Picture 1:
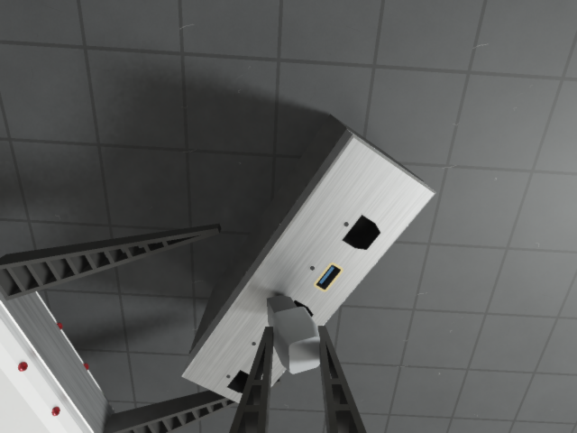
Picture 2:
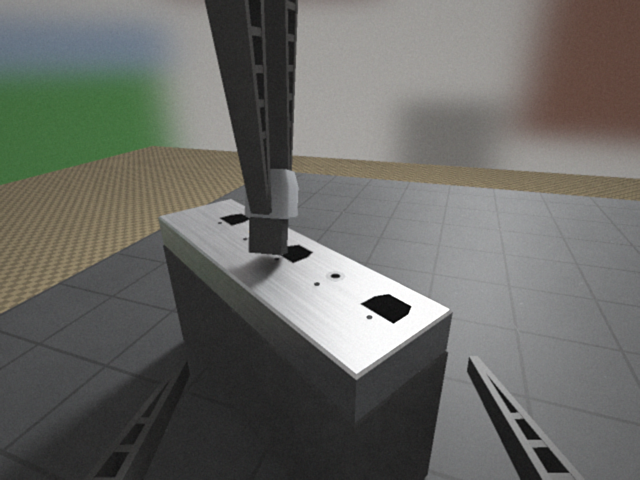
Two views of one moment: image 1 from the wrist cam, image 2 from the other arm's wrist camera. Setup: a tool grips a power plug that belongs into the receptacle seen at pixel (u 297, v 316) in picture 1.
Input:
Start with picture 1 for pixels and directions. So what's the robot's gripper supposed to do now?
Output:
Swing the power plug's back end 19° left and 2° away from the camera, pivoting on its leading end. Turn it 34° clockwise, as seen from its back end. Move the power plug 8.4 mm right and 6.8 mm away from the camera. Then guide it straight in.
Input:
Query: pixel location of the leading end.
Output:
(279, 308)
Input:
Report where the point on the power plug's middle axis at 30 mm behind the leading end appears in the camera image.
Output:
(303, 352)
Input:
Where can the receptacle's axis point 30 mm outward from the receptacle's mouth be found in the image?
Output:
(298, 365)
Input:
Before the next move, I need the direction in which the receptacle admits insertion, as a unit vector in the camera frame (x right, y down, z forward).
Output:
[0.01, -0.37, 0.93]
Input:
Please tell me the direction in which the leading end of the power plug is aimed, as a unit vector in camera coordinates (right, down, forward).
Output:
[-0.33, -0.31, 0.89]
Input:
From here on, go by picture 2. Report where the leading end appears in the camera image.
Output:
(270, 252)
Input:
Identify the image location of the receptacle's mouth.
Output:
(294, 252)
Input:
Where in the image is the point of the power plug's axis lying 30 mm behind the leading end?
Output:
(272, 175)
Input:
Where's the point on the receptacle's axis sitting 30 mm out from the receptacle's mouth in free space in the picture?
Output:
(291, 181)
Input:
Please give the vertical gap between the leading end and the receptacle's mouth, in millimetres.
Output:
3.3 mm
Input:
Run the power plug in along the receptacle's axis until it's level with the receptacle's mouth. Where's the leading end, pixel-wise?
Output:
(270, 259)
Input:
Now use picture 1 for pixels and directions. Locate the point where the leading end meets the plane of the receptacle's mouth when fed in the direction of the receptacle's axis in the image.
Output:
(279, 303)
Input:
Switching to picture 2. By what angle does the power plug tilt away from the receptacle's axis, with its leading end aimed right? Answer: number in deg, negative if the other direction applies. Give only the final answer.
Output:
-6
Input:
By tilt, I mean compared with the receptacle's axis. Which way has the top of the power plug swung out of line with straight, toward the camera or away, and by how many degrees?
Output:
Away from the camera, 19°
